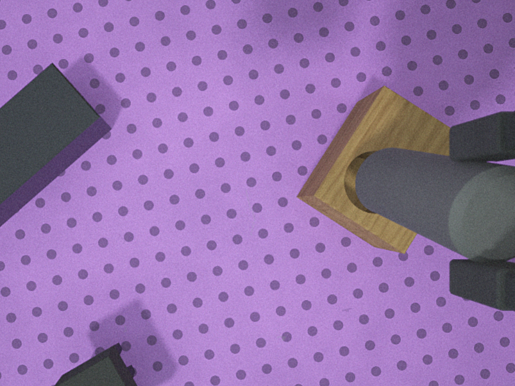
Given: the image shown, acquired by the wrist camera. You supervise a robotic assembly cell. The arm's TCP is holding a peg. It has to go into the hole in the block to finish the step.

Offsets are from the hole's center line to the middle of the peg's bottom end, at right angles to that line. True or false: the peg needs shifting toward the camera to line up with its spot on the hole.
False

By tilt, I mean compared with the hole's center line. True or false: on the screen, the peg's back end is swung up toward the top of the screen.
False
